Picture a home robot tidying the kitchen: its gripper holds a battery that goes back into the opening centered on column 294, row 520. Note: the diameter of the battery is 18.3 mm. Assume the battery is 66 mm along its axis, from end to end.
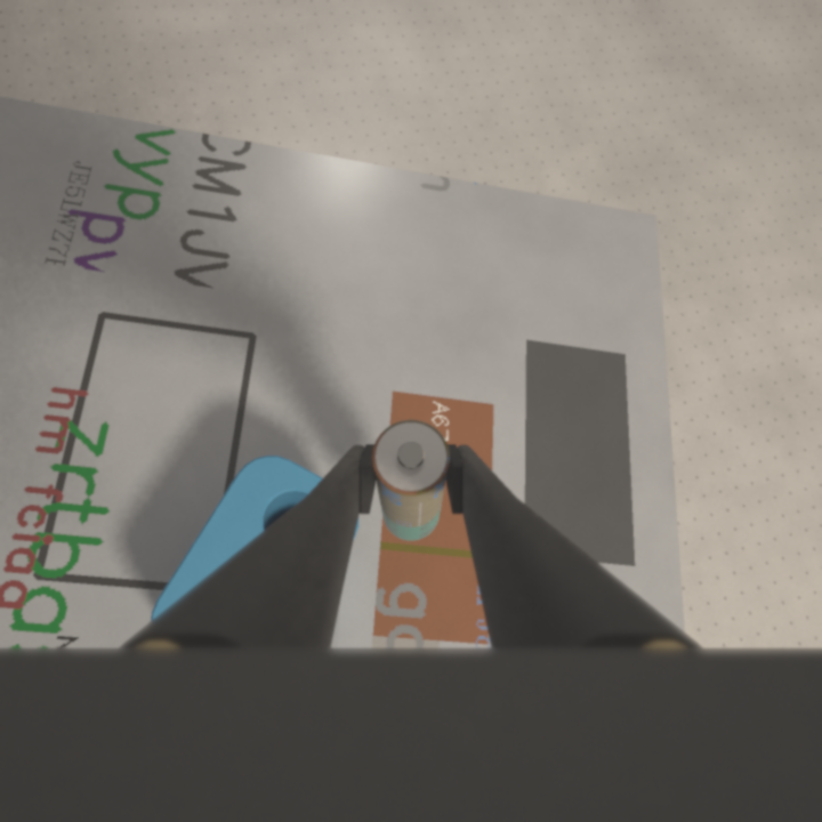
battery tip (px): [410, 512]
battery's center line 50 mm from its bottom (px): [410, 472]
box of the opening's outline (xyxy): [263, 490, 325, 552]
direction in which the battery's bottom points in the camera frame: [0.00, 0.34, 0.94]
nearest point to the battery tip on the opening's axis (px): [294, 519]
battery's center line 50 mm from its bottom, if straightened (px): [447, 474]
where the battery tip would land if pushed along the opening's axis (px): [409, 513]
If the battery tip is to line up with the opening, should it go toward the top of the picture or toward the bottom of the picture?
down
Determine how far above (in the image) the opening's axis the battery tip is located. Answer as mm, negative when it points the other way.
4
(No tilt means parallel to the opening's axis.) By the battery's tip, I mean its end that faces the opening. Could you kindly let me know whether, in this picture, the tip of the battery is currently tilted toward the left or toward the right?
The tip is tilted toward the right.
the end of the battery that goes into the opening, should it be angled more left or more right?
left
